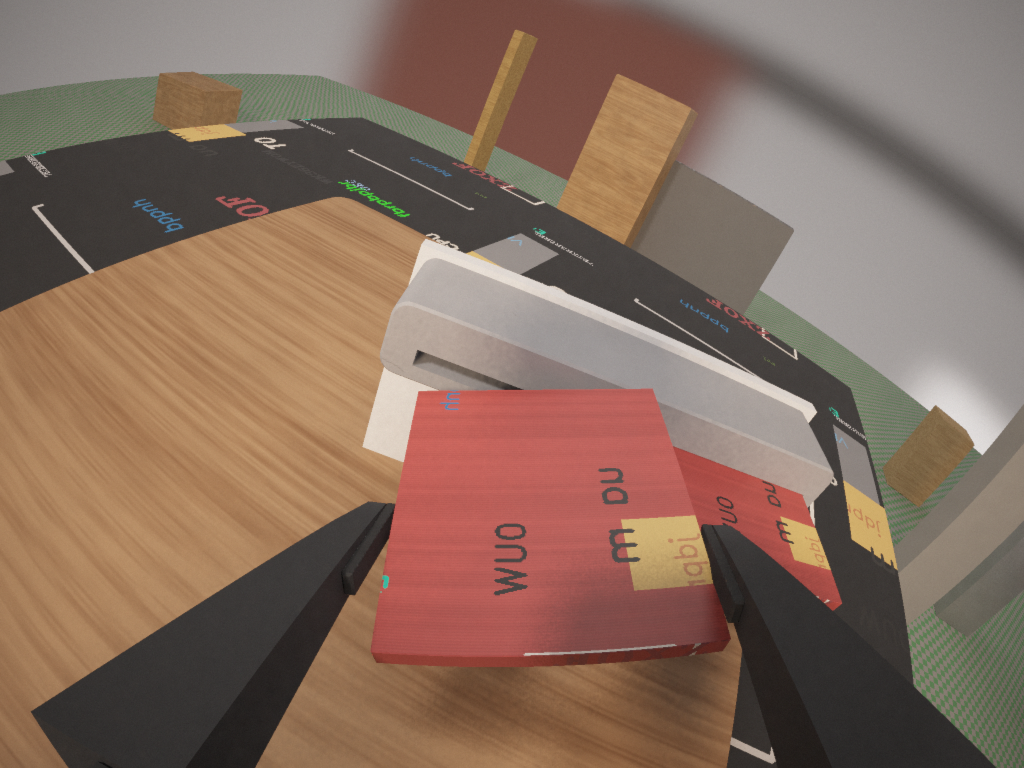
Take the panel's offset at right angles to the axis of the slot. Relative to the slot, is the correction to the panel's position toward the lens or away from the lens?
Away from the lens
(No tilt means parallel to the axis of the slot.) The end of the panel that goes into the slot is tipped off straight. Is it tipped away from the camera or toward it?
toward
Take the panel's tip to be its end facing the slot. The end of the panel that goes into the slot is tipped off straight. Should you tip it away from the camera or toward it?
away
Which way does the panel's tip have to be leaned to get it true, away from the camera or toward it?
Away
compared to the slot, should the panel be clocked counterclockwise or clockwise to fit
clockwise
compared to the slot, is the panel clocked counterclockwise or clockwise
counterclockwise
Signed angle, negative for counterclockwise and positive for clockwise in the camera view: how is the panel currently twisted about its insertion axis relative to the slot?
-21.2°
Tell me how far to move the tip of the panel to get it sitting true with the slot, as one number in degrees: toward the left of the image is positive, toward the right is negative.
-6.4°
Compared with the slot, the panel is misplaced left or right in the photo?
Right
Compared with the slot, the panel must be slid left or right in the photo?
Left
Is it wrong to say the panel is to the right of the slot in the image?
No
